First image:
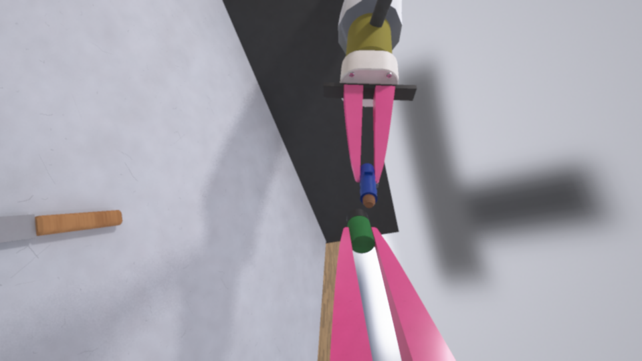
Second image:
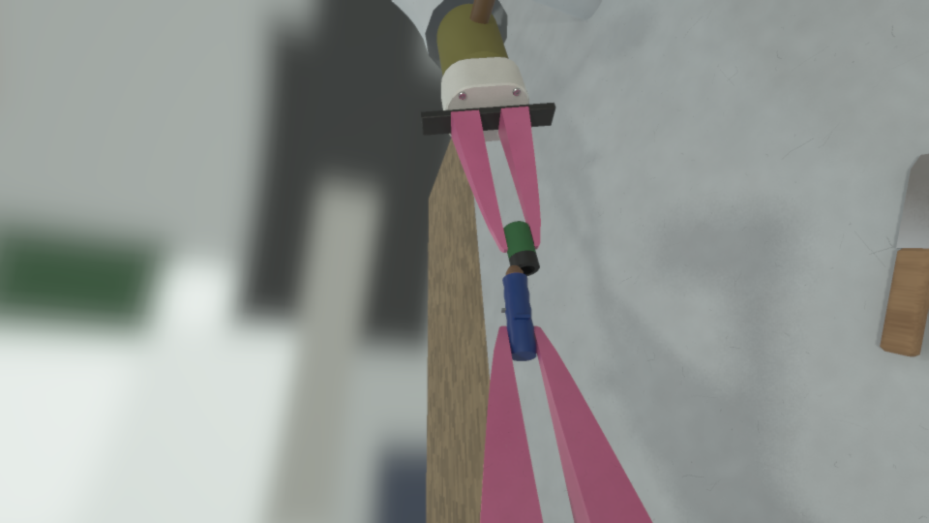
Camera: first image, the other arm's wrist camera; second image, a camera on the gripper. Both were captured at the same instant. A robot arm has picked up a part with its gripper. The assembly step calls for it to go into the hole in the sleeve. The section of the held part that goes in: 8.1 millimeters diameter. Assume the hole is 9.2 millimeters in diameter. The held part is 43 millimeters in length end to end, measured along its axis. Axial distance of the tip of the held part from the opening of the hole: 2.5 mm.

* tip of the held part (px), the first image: (369, 205)
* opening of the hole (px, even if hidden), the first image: (356, 217)
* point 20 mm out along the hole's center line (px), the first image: (353, 199)
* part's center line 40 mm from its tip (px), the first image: (367, 171)
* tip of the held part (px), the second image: (513, 268)
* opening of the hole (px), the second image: (525, 270)
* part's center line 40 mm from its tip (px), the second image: (522, 349)
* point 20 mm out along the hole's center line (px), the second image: (535, 307)
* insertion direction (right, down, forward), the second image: [-0.12, -0.85, 0.51]
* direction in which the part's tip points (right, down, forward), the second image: [0.00, -0.81, 0.59]
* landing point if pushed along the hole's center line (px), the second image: (512, 263)
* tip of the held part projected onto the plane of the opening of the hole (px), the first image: (369, 207)
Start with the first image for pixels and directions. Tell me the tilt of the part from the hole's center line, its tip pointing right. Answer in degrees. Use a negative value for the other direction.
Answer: -8
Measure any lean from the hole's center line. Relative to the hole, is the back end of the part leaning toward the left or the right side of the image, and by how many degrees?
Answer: Toward the right side, 8 degrees
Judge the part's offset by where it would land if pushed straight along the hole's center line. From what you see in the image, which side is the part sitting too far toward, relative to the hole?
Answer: The right
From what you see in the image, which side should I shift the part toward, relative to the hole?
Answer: The left
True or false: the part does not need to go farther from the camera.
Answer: False
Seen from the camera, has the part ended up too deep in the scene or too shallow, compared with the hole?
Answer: Too shallow
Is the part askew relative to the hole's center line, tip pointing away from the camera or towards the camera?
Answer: away
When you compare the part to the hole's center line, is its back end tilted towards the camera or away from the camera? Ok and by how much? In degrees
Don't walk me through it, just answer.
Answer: towards, 3 degrees
